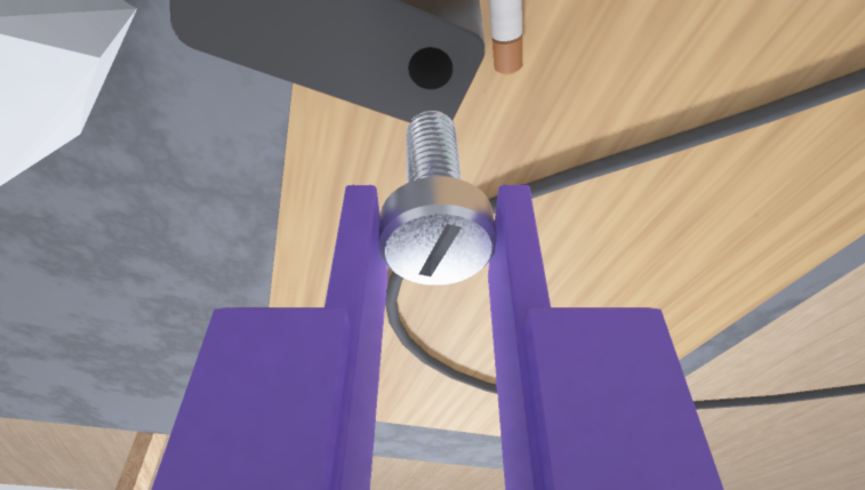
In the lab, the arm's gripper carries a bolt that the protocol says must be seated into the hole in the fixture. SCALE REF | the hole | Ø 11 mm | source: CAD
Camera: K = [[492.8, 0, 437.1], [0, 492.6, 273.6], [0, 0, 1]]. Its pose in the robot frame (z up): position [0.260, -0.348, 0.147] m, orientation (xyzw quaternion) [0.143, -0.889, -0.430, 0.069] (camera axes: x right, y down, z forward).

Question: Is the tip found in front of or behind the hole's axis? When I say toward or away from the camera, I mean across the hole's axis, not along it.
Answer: in front
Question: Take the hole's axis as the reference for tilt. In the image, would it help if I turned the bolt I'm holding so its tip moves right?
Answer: Yes
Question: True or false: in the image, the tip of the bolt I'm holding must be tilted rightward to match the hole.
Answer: True
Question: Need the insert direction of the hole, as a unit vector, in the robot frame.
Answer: [0.00, 0.00, -1.00]
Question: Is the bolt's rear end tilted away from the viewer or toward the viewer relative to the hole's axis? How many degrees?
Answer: 0 deg
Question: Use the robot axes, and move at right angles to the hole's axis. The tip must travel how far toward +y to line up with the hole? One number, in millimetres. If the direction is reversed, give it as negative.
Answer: +3.4
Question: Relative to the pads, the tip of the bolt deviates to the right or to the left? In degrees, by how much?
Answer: 3 deg left
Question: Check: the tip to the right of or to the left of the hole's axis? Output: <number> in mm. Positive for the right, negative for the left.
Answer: +0.3
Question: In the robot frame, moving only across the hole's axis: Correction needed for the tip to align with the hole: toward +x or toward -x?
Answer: -x
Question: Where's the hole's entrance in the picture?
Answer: (430, 69)
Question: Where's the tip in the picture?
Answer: (431, 130)
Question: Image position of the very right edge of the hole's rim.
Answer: (453, 69)
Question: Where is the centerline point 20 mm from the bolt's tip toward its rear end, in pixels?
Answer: (435, 200)
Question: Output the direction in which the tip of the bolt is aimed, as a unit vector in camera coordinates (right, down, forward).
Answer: [-0.05, -0.78, 0.62]
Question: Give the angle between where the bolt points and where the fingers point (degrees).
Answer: 3
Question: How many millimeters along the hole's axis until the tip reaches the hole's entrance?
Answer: 29.8 mm
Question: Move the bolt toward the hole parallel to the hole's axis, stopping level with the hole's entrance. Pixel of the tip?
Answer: (432, 55)
